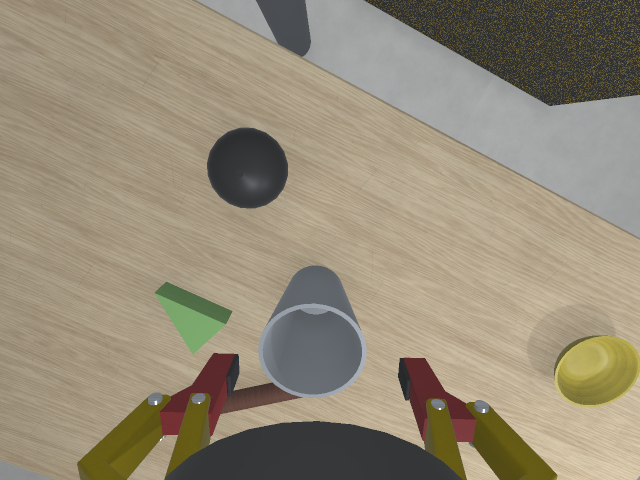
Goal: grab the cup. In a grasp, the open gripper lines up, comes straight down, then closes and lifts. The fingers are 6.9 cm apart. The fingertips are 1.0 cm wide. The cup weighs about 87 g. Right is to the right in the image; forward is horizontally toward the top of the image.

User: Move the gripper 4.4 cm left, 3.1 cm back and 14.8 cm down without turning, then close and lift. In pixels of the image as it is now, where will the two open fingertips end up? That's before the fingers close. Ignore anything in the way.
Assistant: (229, 287) and (310, 289)

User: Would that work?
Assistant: No
